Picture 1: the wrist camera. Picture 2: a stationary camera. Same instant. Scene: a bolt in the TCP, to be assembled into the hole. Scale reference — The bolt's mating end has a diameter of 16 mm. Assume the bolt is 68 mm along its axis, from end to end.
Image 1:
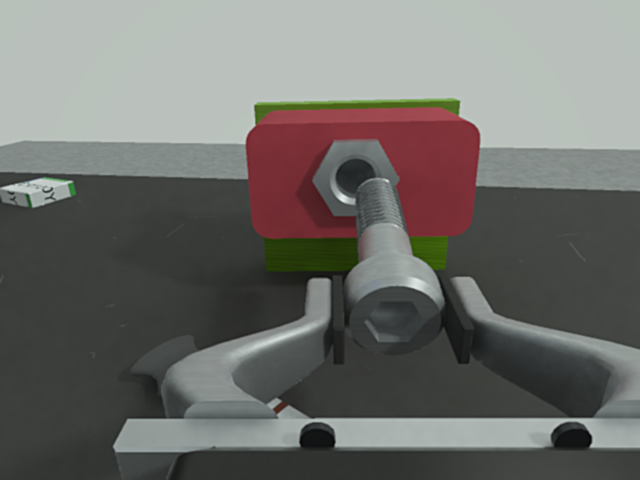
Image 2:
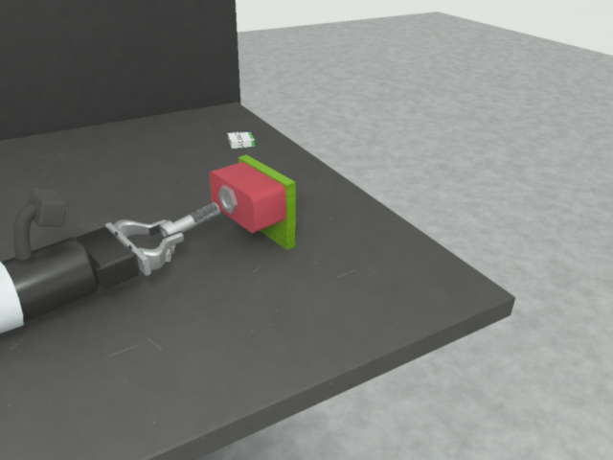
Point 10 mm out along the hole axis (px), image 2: (218, 202)
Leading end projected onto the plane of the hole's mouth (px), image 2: (229, 203)
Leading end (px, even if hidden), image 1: (376, 197)

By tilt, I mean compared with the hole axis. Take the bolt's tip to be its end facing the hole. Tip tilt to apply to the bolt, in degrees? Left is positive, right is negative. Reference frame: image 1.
+3.6°

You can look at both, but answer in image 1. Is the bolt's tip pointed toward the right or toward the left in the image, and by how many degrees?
Toward the right, 3.6°

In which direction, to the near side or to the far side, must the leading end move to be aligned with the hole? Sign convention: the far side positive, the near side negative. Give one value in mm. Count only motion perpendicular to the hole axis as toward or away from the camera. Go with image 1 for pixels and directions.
-4

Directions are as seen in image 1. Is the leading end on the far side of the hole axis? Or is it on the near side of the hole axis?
Far side
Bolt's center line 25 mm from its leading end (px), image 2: (198, 217)
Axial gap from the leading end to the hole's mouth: 17 mm
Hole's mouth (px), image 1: (355, 180)
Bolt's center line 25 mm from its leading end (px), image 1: (381, 231)
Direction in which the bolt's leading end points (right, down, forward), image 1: [0.04, -0.52, 0.86]
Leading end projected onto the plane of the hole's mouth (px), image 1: (372, 184)
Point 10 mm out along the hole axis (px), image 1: (357, 186)
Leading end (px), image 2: (216, 208)

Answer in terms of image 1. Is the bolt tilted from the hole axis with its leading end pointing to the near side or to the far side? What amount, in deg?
8.1° to the near side
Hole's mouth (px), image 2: (225, 200)
